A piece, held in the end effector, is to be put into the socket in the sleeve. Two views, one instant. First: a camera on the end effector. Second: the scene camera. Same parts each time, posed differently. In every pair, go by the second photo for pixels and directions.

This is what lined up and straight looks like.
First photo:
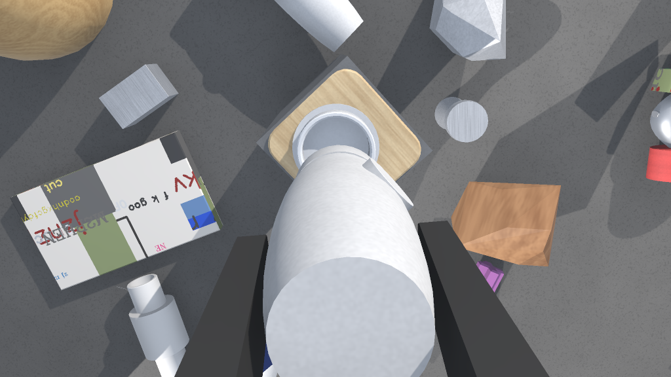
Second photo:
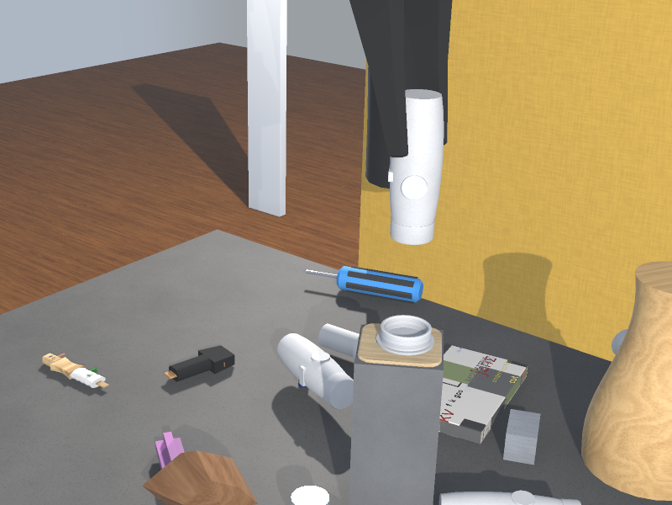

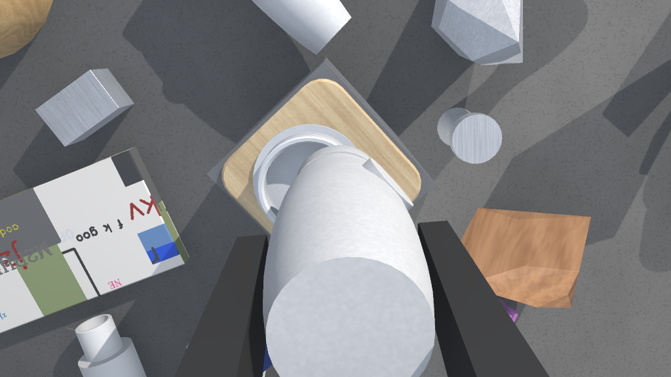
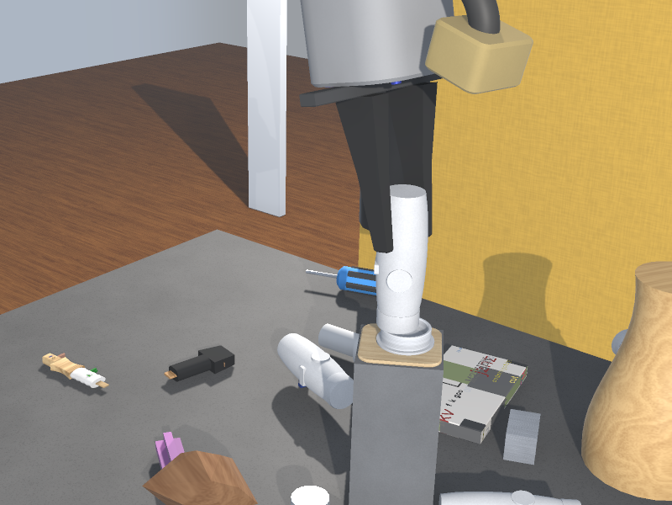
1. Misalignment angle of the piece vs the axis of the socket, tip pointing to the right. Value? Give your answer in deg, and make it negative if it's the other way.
0.0
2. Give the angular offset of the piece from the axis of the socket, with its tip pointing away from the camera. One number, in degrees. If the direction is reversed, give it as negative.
0.0

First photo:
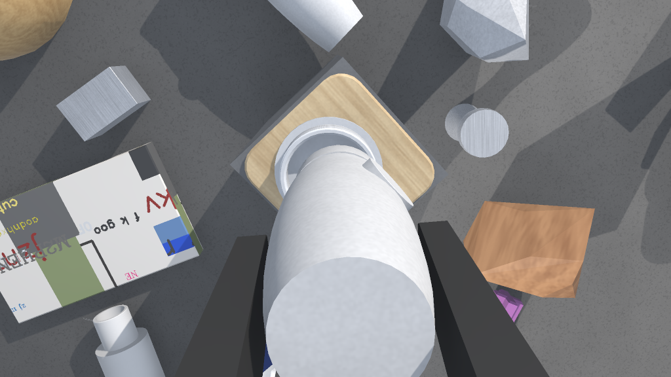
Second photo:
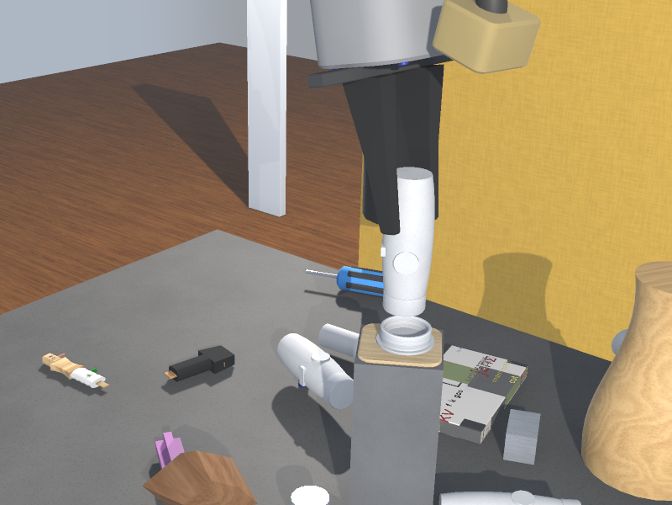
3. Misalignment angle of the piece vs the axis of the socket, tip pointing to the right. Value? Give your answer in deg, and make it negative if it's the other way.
0.0
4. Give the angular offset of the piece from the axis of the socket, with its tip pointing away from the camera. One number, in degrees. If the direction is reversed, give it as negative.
0.0
